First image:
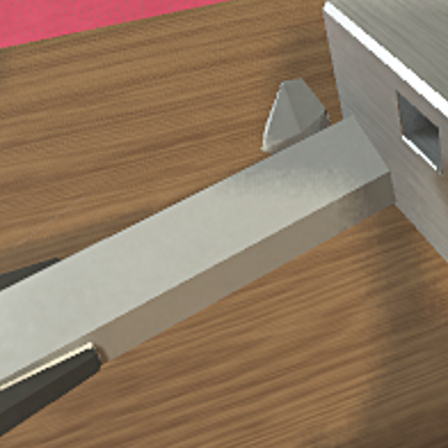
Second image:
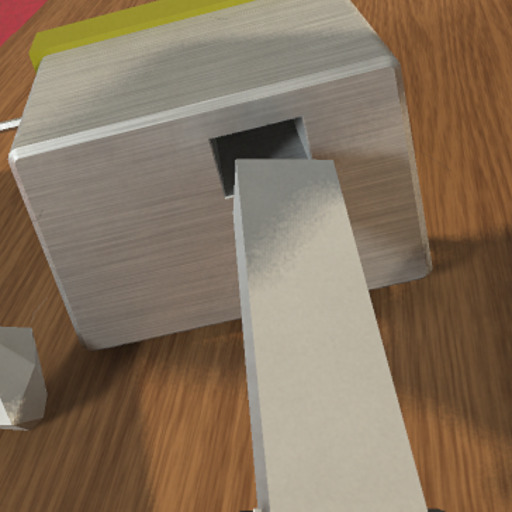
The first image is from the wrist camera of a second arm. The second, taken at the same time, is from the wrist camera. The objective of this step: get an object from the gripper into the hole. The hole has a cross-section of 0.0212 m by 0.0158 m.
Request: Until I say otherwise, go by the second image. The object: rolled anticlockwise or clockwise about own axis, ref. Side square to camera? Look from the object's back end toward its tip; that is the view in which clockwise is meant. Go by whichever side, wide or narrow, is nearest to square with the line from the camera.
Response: Clockwise
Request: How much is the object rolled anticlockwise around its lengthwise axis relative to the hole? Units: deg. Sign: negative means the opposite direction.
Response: -14.8
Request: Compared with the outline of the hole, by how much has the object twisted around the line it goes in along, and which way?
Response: Clockwise, 14.8°.
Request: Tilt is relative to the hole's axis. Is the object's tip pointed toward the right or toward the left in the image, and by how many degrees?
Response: Toward the right, 4.4°
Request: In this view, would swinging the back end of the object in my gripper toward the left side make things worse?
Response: Yes
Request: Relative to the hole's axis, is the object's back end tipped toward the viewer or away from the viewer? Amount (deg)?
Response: Away, 7.3 degrees
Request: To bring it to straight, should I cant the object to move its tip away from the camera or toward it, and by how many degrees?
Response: Tip away from the camera, 7.3°
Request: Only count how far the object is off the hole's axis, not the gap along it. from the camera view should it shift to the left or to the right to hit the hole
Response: to the left
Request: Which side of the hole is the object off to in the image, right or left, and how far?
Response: Right, 2 mm
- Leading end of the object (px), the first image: [374, 158]
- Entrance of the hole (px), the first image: [419, 132]
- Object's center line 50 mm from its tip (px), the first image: [186, 257]
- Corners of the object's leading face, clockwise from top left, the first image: [353, 115], [389, 170], [396, 201], [361, 147]
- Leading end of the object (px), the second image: [281, 187]
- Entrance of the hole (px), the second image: [263, 158]
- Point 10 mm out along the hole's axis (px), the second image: [269, 179]
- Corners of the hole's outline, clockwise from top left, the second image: [210, 139], [301, 117], [314, 176], [226, 197]
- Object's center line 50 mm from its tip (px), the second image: [314, 379]
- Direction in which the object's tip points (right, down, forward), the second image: [0.03, -0.54, 0.84]
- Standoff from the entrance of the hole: 15 mm
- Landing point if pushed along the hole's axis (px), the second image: [272, 155]
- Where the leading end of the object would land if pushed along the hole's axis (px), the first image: [423, 135]
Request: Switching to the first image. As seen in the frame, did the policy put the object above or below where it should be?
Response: Below
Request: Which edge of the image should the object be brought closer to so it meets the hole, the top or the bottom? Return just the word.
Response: top
